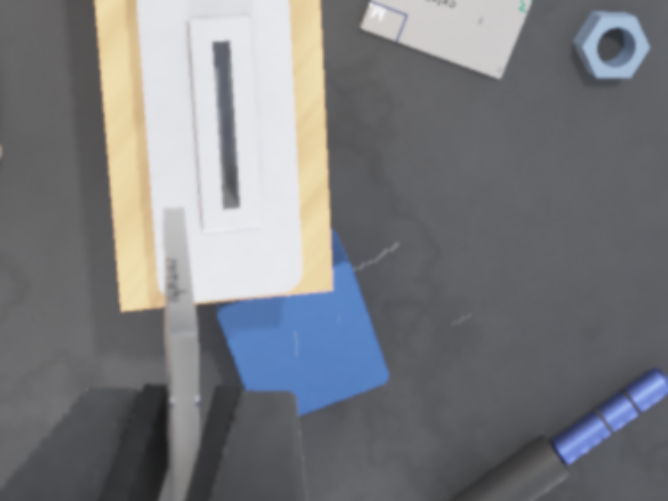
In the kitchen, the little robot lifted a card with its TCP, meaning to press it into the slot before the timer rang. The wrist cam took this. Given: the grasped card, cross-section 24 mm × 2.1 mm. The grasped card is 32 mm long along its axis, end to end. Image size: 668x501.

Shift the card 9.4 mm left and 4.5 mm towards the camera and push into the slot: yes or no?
No. That move goes the wrong way. Roll the card 3° counterclockwise, as seen from its back end. Move the card 9.4 mm right and 4.5 mm towards the camera. Then push it straight in.
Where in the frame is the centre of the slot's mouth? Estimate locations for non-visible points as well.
(226, 126)
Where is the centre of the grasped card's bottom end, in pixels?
(175, 321)
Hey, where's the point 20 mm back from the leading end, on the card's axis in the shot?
(181, 410)
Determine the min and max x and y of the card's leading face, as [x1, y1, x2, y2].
[162, 206, 187, 432]
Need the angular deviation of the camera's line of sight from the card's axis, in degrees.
22
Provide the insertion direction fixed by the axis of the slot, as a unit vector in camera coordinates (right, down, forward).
[-0.18, -0.22, 0.96]
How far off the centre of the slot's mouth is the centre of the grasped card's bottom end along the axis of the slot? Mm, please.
Can't tell exactly when looking along the axis: roughly 50 to 70 mm. A look from the side would settle it.
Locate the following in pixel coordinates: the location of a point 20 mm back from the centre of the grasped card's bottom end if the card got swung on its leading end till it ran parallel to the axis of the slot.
(181, 410)
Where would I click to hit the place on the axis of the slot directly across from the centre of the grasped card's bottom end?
(262, 263)
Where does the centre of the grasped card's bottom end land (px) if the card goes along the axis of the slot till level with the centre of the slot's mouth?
(164, 167)
